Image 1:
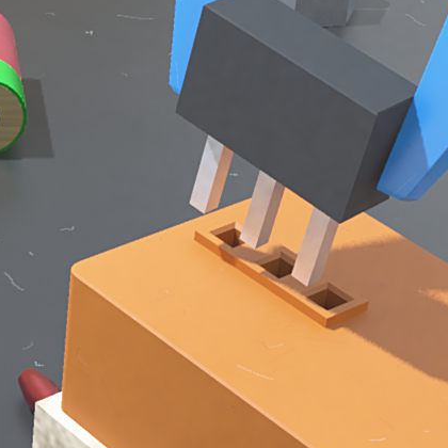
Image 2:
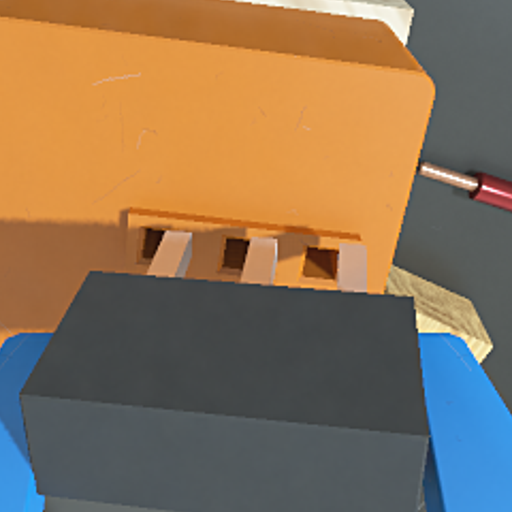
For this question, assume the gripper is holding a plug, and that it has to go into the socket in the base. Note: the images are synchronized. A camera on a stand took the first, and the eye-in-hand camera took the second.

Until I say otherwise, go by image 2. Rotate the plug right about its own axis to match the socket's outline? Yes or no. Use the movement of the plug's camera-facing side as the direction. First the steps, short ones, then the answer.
Across its leading end, its midline runs from [166, 241] to [365, 256]
Matched to the socket, that would run from [167, 230] to [363, 267]
So it's rolled about 8° left
So: yes
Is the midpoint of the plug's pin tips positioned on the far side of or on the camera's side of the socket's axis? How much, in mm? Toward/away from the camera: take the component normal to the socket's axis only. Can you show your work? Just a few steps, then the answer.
Image 2: leading end at [264, 249], socket at [241, 256]
Image 1: leading end at [253, 240], socket at [279, 264]
Let g be the gap along the axis, d the offset away from image 2's camera, and s the offset to the right in image 2
s ≈ 3.3 mm
In image 2 it looks -1.0 mm out along the axis: 0.51 g + 0.86 d - 0.02 s = -1.0
In image 1 it looks 3.6 mm out along the axis: 0.85 g + 0.44 d + 0.28 s = 3.6
Solving: g = 5.4 mm, d = -4.3 mm
So: 4.3 mm to the camera's side
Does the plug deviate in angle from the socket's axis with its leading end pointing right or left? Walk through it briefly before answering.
Leading end at [264, 249]
30 mm back along its center line: [232, 398]
If it were straight, that would be at [275, 395]
The difference has a component of 42.9 px left
At about 9.69 px/mm, that's 42.9 / 9.69 = 4.4 mm
Its back end leans asin(4.4 / 30) = 8° that way, so its leading end points right
So: right
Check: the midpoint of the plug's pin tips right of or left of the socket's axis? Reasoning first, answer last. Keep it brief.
Leading end at [264, 249], socket at [241, 256]
Gap along the axis ≈ 5.3 mm
Pushed straight in, it lands at [262, 230]
Its miss has a component of 22.6 px right
Scale that way ≈ 6.86 px/mm
Offset = 22.6 / 6.86 = 3.3 mm
So: right
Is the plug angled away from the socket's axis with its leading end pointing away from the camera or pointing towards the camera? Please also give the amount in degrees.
1° towards
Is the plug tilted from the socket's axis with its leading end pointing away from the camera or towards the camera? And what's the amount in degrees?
1° towards
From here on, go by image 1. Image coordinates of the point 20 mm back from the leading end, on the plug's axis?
[282, 146]
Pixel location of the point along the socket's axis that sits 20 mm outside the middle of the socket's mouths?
[294, 165]
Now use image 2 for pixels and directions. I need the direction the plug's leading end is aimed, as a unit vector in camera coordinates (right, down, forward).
[0.14, -0.45, 0.88]
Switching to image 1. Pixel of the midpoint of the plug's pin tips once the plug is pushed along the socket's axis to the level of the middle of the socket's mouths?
[250, 266]
